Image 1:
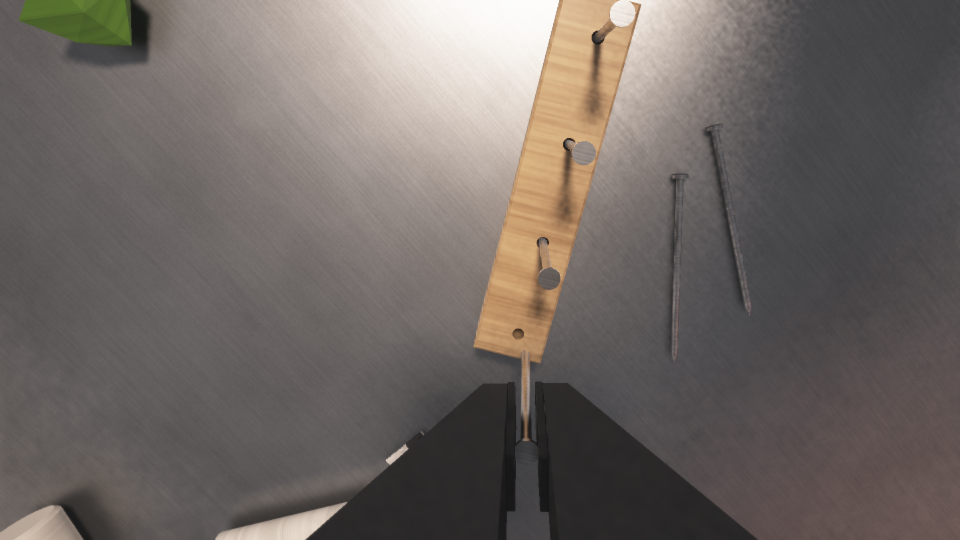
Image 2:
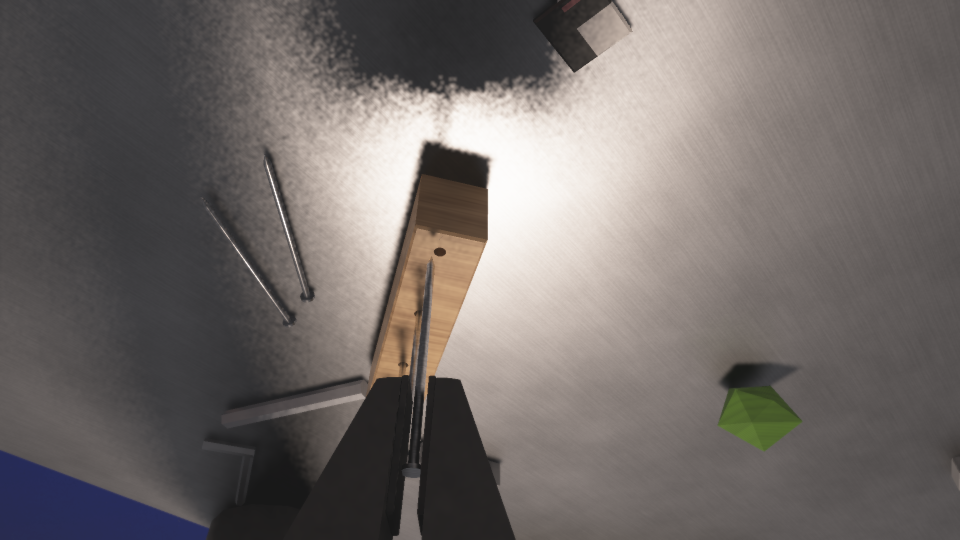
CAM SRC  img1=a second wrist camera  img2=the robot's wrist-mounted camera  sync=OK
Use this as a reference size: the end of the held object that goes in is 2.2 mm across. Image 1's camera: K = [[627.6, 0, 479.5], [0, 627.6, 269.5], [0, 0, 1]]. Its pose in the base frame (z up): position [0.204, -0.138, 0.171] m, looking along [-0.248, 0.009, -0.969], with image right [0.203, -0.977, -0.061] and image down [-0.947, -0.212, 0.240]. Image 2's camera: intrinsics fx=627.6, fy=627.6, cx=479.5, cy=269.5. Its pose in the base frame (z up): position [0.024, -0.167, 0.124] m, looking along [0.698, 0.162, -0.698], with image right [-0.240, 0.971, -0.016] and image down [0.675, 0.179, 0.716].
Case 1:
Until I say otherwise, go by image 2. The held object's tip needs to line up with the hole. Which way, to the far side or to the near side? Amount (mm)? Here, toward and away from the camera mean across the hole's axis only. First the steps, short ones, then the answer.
Image 2: tip at [431, 257], hole at [439, 252]
Image 1: tip at [524, 350], hole at [518, 334]
Let g be the gap along the axis, d the offset away from image 2's camera, and s the offset to the right in image 2
s ≈ -2.1 mm
In image 2 it looks 1.5 mm out along the axis: 0.7 g + 0.72 d + 0.01 s = 1.5
In image 1 it looks 4.5 mm out along the axis: 0.34 g - 0.94 d - 0.08 s = 4.5
Solving: g = 5.0 mm, d = -2.8 mm
Final answer: 2.8 mm to the far side
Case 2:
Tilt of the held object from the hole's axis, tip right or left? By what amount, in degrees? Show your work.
Tip at [431, 257]
50 mm back along its center line: [416, 428]
If it were straight, that would be at [415, 423]
The difference has a component of 1.9 px right
At about 4.74 px/mm, that's 1.9 / 4.74 = 0.4 mm
Its tail end leans asin(0.4 / 50) = 0° that way
Final answer: 0°
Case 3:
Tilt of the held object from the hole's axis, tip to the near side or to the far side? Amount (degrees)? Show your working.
If it were straight, the held object would be seen about 45° from end-on
It's seen about 47° from end-on
Its tail end leans 47 - 45 = 2° to the far side, so its tip points to the near side
Final answer: 2° to the near side
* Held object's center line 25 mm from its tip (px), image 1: [525, 383]
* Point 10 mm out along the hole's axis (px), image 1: [518, 346]
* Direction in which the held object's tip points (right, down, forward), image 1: [0.07, -0.20, 0.98]
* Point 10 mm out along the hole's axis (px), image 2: [437, 278]
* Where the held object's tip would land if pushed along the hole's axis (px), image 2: [432, 244]
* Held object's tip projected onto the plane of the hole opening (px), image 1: [524, 343]
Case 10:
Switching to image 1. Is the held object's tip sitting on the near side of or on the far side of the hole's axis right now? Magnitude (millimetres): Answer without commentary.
3.0 mm to the far side
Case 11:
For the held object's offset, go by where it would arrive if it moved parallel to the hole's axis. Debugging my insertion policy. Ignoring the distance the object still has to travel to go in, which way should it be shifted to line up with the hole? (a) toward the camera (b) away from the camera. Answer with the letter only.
a
